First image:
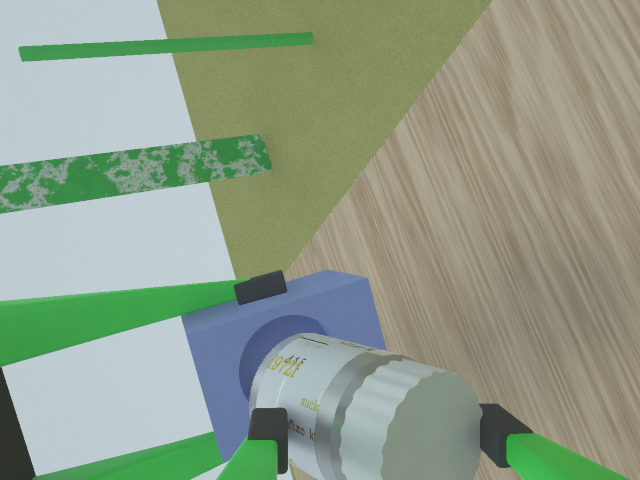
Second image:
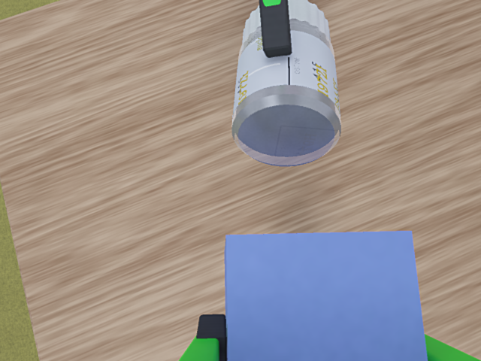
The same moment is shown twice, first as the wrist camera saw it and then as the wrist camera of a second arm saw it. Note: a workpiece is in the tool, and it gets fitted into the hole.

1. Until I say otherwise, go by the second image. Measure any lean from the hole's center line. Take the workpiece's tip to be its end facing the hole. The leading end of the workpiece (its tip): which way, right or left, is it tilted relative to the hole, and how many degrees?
Left, 2°
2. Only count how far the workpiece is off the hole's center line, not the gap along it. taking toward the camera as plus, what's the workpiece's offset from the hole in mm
+5.7 mm
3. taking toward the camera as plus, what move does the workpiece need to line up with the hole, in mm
-5.7 mm
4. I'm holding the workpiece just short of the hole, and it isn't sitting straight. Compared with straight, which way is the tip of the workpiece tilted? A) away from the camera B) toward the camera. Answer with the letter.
B
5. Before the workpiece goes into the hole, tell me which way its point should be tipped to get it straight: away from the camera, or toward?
Away
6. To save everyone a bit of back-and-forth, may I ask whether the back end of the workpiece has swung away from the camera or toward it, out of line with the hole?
Away
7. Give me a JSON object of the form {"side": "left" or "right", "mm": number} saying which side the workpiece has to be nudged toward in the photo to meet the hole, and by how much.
{"side": "right", "mm": 1.5}
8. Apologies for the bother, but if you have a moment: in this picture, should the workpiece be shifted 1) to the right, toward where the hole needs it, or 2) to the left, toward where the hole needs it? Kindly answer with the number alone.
1
